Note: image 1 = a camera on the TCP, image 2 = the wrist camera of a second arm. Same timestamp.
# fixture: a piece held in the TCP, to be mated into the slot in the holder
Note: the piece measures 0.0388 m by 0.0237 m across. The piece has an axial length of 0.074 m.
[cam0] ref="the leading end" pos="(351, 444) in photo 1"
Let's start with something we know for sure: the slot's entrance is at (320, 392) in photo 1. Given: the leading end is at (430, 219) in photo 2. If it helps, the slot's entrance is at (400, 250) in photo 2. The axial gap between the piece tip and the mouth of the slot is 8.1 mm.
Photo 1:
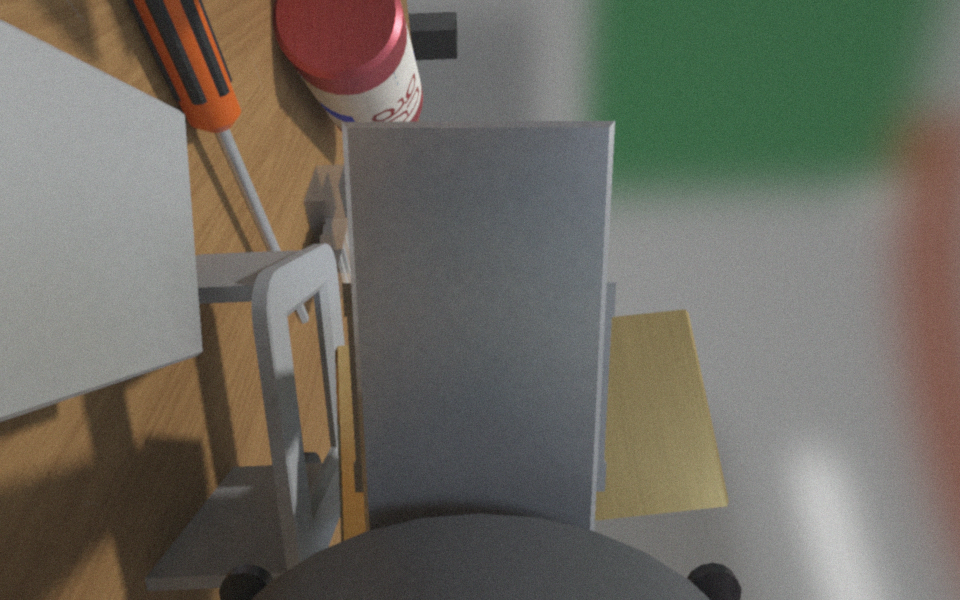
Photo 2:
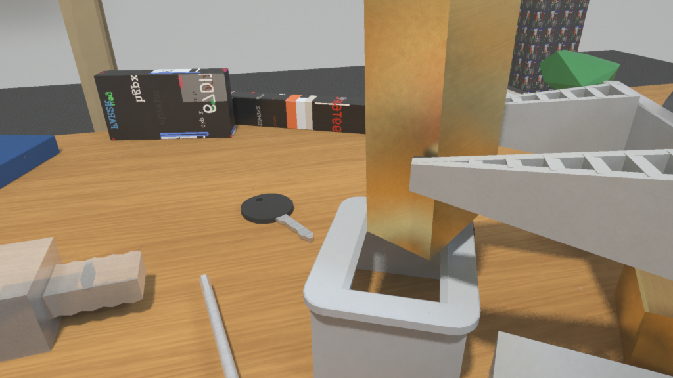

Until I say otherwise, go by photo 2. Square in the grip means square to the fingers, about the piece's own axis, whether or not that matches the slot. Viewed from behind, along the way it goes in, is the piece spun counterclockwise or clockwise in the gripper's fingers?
clockwise

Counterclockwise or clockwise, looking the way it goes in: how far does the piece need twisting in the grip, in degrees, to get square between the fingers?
counterclockwise, 30 degrees

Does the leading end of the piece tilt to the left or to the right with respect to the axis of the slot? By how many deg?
Right, 1 deg

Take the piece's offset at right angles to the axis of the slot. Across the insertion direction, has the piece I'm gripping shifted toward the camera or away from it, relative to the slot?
It has shifted away from the camera.

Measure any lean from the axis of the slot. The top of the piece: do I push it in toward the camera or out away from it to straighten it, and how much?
Out away from the camera, 3 degrees

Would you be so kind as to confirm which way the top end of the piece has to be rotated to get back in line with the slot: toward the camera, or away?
Away

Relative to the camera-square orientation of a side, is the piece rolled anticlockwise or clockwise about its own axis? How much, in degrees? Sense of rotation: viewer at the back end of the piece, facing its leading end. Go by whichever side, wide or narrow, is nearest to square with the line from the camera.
Clockwise, 30 deg

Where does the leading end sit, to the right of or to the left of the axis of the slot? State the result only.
Right

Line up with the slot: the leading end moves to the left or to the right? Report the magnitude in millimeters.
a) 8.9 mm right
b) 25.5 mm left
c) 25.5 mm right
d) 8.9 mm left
d

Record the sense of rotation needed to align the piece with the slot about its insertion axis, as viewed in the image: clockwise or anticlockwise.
anticlockwise

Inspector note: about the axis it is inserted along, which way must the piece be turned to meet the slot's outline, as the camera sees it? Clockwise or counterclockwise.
counterclockwise
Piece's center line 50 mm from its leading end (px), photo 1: (579, 419)
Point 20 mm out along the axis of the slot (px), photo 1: (407, 388)
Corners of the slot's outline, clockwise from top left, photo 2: (370, 215), (442, 222), (440, 298), (349, 285)
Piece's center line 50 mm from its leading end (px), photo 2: (441, 73)
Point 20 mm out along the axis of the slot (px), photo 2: (404, 198)
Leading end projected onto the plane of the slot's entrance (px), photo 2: (428, 239)
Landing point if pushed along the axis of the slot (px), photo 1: (314, 445)
